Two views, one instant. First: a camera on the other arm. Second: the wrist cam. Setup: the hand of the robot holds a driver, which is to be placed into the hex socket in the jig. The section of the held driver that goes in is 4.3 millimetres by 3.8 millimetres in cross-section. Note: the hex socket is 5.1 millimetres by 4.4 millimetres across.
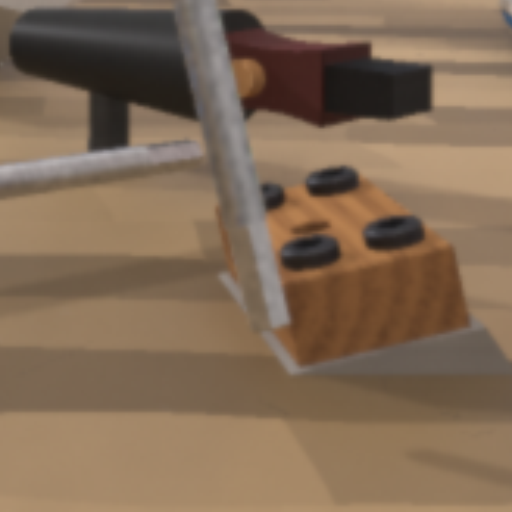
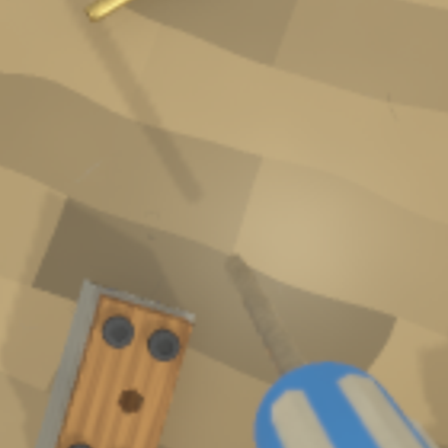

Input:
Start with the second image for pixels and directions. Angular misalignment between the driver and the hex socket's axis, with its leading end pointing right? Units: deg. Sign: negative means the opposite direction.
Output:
3
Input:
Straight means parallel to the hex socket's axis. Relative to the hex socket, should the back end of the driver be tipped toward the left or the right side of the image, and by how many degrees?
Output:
Toward the right side, 3 degrees
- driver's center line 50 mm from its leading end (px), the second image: [275, 338]
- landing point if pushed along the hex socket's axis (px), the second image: [233, 263]
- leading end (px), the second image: [234, 263]
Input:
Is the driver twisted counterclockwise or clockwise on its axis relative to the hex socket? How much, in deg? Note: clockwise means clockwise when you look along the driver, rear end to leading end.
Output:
Hard to tell from this view: somewhere between 25 degrees clockwise and 9 degrees counterclockwise. A closer look or another angle would help.
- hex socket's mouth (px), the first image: [311, 226]
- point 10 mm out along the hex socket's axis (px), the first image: [292, 140]
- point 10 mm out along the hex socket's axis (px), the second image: [135, 411]
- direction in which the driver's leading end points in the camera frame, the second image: [0.08, -0.14, 0.99]
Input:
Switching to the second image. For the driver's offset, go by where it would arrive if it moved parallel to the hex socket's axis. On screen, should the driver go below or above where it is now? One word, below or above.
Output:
below
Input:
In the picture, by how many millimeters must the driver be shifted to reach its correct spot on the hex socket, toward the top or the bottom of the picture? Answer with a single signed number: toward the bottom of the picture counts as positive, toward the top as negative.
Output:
+27 mm
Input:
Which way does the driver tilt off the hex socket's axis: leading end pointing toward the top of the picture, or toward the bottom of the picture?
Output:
up
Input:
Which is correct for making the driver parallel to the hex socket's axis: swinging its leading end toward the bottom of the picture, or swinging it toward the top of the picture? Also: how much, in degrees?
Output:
down, 9 degrees
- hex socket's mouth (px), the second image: [130, 401]
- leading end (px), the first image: [270, 327]
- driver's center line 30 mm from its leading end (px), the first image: [198, 20]
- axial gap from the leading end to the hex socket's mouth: 0 mm
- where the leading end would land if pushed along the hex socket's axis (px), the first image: [271, 332]
